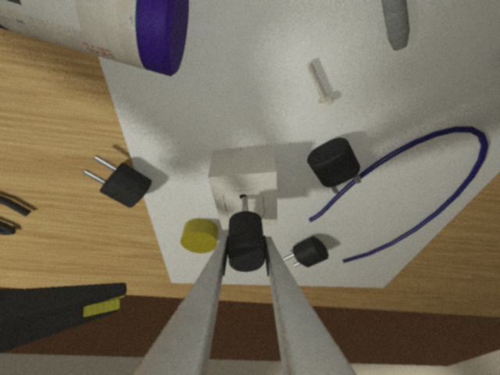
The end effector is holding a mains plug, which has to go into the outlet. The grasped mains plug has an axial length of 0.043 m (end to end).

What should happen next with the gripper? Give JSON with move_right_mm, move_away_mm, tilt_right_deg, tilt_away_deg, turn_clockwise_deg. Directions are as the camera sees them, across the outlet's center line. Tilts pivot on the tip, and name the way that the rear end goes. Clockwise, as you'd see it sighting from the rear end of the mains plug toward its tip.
{"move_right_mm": 0.0, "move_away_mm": -0.1, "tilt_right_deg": -2, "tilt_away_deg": 0, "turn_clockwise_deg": -6}
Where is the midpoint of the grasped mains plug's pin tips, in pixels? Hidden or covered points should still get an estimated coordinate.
(244, 207)
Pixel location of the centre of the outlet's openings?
(244, 205)
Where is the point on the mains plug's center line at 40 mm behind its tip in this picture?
(246, 255)
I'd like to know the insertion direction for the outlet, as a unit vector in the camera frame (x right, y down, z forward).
[-0.01, -0.67, 0.75]
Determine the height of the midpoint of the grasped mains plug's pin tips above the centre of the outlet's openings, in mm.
1.5 mm
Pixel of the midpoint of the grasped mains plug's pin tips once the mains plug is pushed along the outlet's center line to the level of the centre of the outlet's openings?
(244, 206)
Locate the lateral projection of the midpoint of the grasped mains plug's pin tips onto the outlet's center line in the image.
(244, 207)
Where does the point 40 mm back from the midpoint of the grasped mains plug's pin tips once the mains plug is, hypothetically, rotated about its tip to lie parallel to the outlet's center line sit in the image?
(244, 255)
